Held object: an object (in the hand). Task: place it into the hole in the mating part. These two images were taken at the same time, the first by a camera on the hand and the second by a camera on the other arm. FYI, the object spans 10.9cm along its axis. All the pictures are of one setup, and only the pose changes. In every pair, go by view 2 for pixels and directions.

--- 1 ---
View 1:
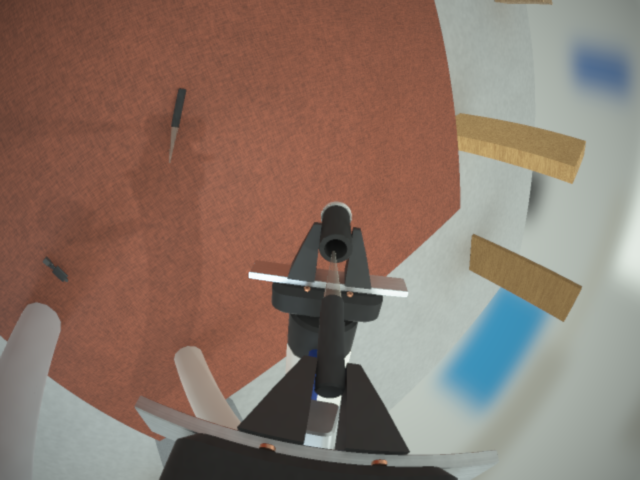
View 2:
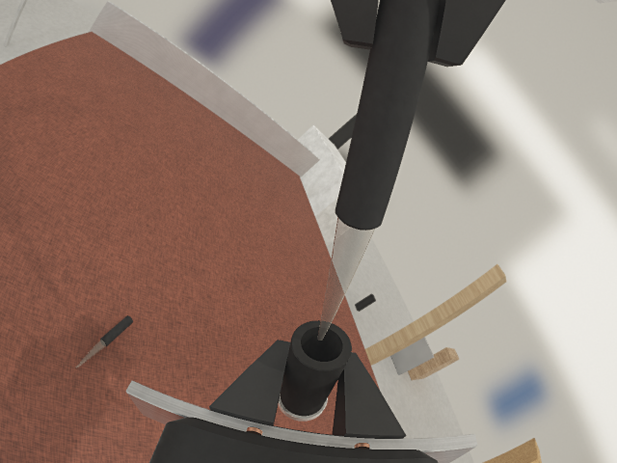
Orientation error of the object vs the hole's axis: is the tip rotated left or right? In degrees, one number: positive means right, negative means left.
0
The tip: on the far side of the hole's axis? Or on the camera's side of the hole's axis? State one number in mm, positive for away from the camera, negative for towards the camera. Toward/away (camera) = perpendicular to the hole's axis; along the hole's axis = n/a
-0.6
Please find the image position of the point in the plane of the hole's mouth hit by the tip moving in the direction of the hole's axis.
[318, 343]
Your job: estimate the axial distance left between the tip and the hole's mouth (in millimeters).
3.8 mm

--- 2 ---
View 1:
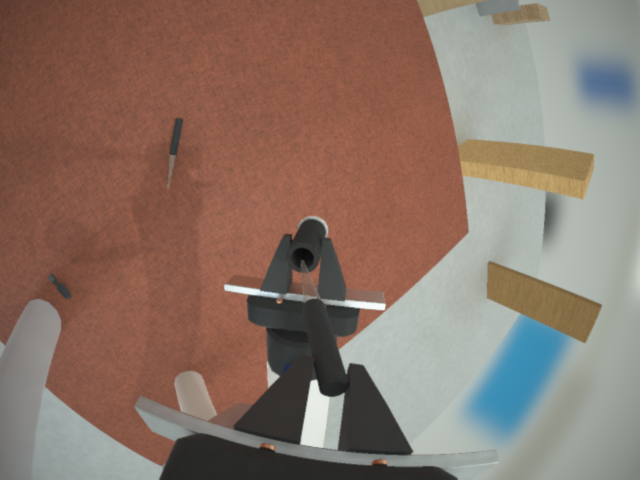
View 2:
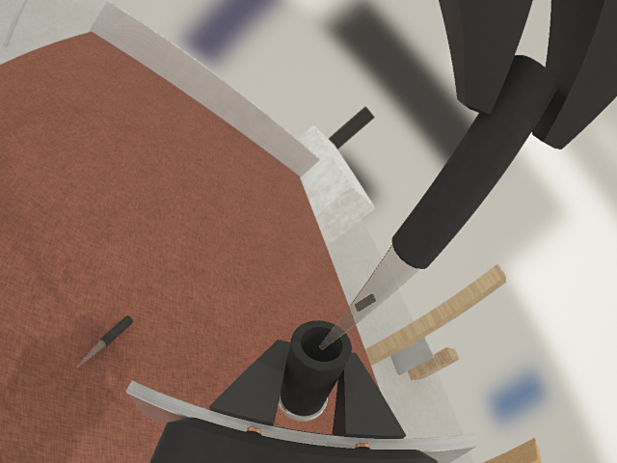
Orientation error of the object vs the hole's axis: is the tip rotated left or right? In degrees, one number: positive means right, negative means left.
-16
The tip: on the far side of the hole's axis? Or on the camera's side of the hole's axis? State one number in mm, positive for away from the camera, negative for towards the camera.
-2.0
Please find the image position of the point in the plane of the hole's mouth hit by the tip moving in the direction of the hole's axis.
[321, 347]
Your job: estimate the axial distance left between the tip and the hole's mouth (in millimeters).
0.4 mm

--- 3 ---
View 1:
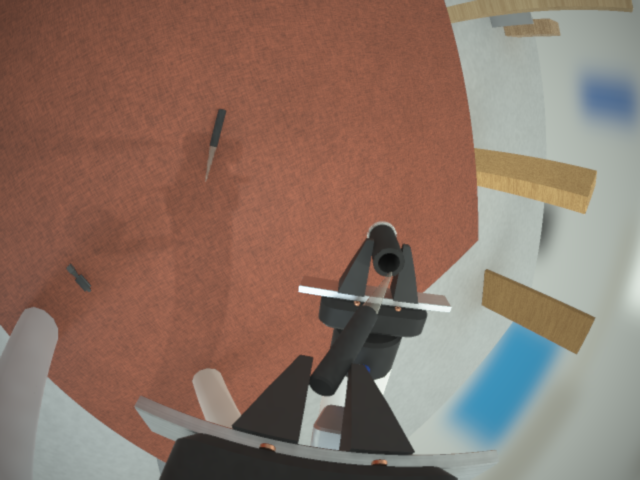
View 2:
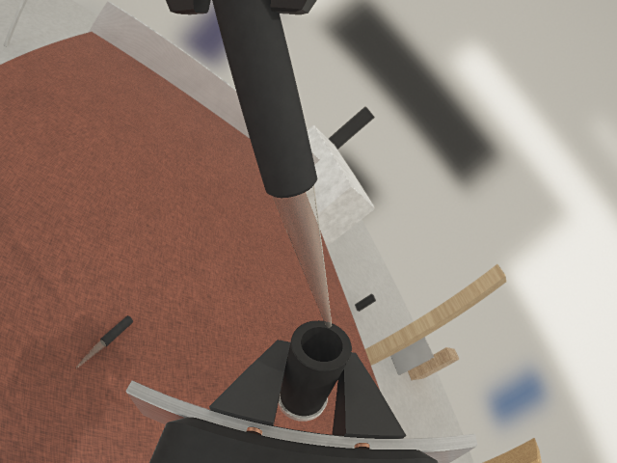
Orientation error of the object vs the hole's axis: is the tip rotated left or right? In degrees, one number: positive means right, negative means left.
20
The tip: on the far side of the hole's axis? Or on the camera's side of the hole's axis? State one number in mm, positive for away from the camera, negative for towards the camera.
-1.3
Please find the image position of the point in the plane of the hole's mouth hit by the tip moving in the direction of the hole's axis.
[321, 346]
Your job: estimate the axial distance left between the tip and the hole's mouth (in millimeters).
13.7 mm

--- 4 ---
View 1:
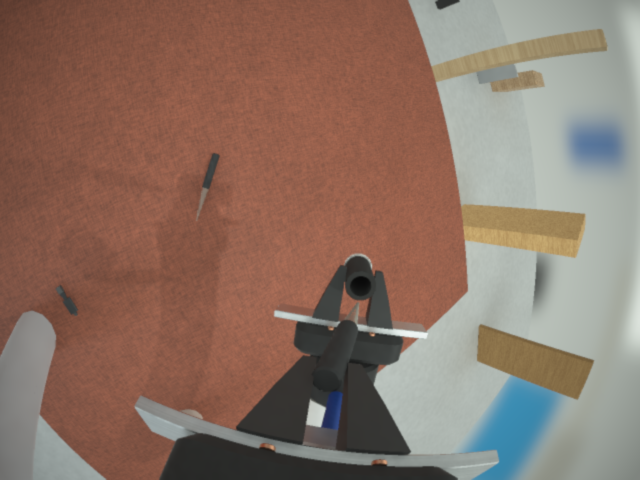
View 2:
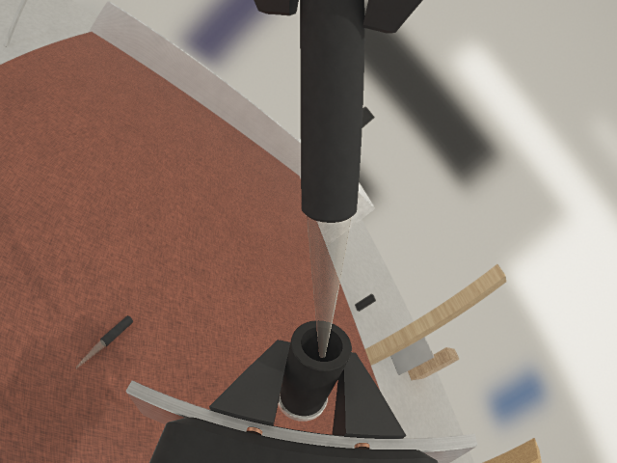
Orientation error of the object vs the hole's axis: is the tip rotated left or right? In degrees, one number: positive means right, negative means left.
10
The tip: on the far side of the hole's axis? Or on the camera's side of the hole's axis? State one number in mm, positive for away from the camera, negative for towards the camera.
-10.8
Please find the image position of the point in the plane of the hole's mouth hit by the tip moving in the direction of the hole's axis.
[317, 367]
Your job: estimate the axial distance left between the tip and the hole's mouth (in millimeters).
8.6 mm

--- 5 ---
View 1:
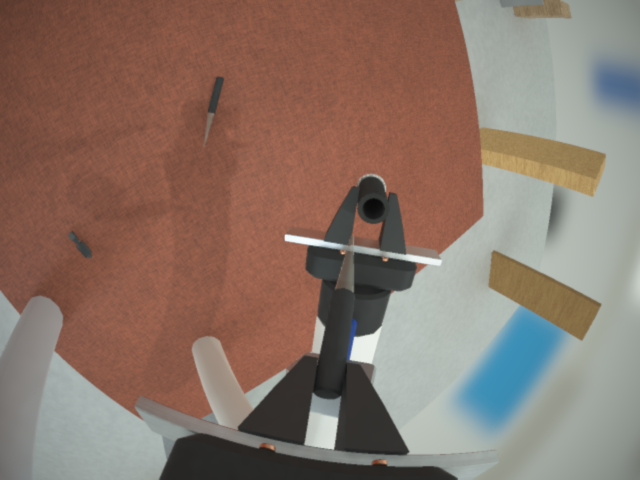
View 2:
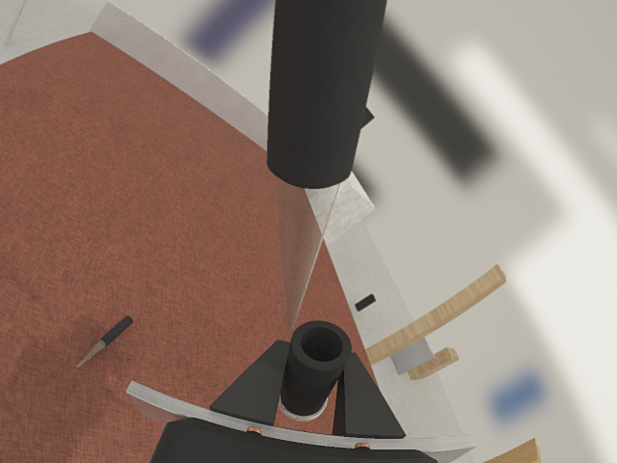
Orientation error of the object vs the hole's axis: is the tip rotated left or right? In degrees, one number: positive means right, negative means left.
0
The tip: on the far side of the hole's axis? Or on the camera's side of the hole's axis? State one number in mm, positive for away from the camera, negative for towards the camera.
-14.3
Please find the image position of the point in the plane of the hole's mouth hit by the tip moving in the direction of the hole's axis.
[282, 366]
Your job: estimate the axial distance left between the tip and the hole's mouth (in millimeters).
24.3 mm
